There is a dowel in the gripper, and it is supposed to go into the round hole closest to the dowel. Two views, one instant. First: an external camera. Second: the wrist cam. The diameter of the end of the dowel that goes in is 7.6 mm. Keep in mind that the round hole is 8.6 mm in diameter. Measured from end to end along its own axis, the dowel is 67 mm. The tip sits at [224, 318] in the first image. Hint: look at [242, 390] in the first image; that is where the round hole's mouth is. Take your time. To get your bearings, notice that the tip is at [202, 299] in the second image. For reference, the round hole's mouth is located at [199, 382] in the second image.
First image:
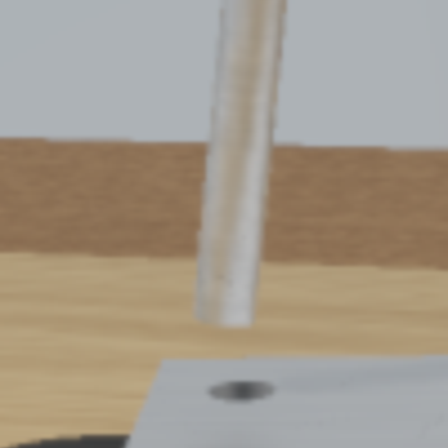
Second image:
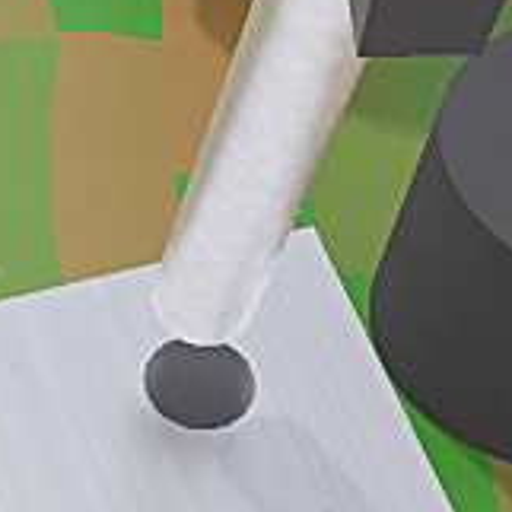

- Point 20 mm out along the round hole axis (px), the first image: [233, 232]
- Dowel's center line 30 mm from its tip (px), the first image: [247, 73]
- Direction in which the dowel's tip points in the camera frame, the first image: [-0.11, 0.92, 0.37]
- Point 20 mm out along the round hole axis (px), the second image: [225, 238]
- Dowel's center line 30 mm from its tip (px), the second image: [282, 98]
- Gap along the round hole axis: 9 mm
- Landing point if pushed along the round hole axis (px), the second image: [191, 364]
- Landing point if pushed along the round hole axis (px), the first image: [227, 391]
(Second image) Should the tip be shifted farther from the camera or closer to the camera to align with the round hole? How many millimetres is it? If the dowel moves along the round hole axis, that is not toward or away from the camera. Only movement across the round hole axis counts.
Closer, 2 mm
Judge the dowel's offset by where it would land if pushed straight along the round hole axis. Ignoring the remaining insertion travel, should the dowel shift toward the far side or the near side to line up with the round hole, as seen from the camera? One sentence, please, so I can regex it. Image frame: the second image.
It should shift toward the near side.
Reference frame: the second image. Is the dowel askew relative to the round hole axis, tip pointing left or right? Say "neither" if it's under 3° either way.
Left
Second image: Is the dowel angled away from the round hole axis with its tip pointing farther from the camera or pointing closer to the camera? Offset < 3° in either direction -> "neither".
Farther
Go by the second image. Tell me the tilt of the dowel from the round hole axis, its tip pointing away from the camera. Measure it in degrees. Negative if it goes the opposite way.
6
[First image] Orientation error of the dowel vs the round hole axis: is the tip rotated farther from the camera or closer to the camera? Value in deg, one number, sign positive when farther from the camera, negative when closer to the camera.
-1
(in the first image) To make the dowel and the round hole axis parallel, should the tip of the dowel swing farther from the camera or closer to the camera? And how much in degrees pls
Farther, 1°
